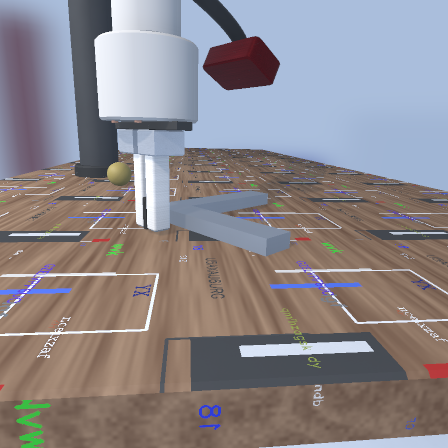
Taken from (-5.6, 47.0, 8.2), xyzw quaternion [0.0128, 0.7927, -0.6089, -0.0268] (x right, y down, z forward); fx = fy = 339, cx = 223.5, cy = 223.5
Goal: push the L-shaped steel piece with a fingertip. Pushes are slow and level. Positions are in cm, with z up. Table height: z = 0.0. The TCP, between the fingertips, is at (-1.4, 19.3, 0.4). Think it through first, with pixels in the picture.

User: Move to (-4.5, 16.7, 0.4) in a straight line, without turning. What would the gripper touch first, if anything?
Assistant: Path of the gripper's tip: (152, 227) to (192, 220)
Height above the table: 0.4 cm to 0.4 cm
After 2.0 cm, a finger hits the L-shaped steel piece at (171, 210).
Answer: The L-shaped steel piece
